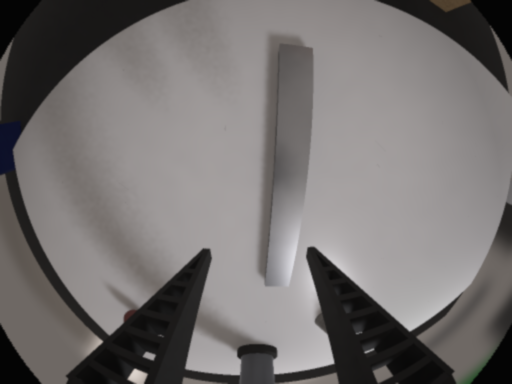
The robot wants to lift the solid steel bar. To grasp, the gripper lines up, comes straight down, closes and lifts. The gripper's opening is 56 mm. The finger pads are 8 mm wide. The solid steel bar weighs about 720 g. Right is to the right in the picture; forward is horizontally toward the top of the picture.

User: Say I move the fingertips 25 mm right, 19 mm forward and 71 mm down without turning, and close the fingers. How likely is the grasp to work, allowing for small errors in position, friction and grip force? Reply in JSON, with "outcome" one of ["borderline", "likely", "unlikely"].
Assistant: {"outcome": "borderline"}

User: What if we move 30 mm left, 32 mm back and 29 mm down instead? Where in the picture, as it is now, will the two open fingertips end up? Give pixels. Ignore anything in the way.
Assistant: (189, 260) and (255, 262)

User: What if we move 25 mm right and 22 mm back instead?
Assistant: (254, 281) and (336, 274)

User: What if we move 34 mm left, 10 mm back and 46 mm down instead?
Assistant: (186, 227) and (250, 228)

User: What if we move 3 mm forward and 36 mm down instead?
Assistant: (221, 221) and (295, 219)

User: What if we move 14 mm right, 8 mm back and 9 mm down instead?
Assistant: (236, 255) and (321, 251)

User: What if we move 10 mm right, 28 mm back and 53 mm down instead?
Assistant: (238, 242) and (299, 240)

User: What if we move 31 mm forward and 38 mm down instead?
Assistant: (219, 184) and (298, 183)
